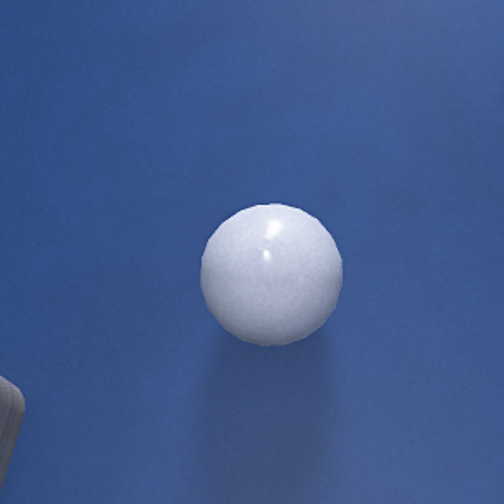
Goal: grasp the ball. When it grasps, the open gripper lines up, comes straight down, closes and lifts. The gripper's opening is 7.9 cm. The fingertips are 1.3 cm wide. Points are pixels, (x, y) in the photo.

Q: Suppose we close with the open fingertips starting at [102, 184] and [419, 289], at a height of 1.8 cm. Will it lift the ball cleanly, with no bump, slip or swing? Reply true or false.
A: true
